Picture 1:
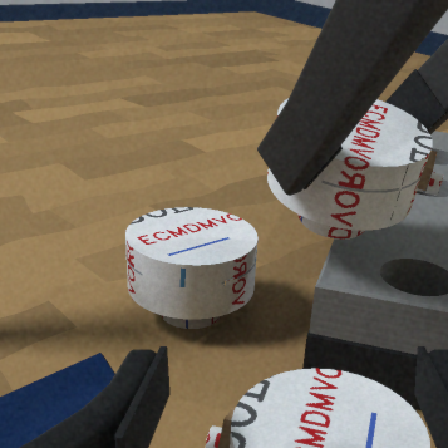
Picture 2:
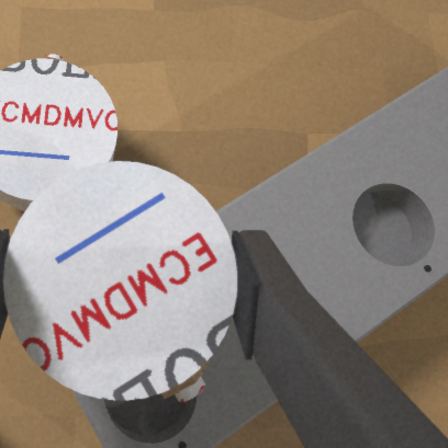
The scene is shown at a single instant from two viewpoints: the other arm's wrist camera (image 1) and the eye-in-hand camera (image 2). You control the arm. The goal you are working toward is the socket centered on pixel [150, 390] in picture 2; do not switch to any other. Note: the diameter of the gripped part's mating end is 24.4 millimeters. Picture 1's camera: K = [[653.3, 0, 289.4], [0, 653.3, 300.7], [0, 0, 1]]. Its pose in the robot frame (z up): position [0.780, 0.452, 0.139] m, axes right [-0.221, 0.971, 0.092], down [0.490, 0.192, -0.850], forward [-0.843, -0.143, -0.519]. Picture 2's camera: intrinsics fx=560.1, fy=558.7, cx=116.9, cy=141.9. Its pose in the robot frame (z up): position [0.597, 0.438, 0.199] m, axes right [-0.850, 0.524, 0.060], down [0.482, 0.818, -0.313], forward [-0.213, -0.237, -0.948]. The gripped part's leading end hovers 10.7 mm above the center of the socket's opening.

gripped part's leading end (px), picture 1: (332,218)
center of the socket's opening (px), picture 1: (417,276)
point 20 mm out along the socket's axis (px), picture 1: (430,219)
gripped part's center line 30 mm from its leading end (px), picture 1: (352,136)
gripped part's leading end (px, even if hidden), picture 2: (120,265)
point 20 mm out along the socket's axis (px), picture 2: (160,400)
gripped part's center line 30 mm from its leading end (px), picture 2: (120,275)
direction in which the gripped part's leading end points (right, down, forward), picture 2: [0.01, 0.15, 0.99]
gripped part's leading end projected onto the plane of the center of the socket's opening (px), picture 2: (117,269)
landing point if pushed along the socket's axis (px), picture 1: (328,247)
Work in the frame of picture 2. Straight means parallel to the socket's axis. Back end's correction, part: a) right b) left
a
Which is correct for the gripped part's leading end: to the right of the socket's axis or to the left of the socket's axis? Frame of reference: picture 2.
left
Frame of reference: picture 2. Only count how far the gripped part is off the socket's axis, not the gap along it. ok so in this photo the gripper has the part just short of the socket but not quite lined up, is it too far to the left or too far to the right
too far to the left
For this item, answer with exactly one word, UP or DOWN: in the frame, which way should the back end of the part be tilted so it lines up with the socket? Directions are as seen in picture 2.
UP
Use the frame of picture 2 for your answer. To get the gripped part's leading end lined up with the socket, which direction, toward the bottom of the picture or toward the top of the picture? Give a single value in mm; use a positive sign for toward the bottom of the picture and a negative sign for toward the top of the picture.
+31.2
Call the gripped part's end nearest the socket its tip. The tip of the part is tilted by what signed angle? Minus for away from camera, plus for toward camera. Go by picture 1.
-9°
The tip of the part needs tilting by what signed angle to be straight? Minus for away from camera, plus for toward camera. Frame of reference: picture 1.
+9°
